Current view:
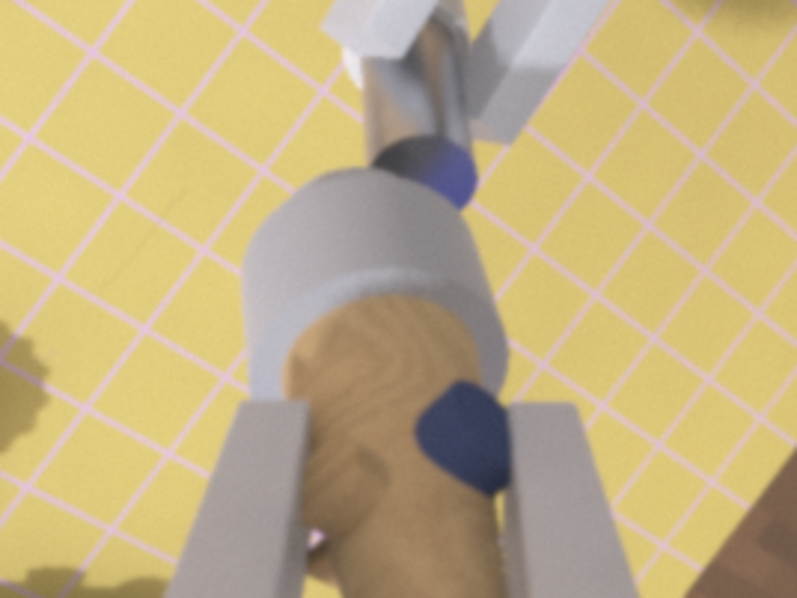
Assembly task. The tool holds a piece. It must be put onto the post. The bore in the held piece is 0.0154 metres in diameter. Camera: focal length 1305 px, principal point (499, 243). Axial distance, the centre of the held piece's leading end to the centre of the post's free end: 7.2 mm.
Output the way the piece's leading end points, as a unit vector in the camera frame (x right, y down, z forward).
[-0.20, -0.57, 0.79]
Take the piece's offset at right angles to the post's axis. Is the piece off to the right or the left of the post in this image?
The left
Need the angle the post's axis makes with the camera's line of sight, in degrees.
35
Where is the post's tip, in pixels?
(422, 181)
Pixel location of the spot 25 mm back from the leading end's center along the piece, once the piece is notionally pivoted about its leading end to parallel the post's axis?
(357, 370)
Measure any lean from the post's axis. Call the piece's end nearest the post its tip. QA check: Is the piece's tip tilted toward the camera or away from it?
The tip is tilted 2° away from the camera.
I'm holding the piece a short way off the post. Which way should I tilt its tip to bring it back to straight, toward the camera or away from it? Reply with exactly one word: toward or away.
toward
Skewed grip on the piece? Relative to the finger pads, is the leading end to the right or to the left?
Left
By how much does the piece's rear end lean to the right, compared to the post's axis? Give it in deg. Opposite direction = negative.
+6
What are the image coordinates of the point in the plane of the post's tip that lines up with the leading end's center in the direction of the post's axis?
(351, 194)
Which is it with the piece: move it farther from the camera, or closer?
Move it closer to the camera, 1 mm.
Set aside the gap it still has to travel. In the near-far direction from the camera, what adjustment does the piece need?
Move it nearer the camera.
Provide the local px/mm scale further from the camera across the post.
6.4
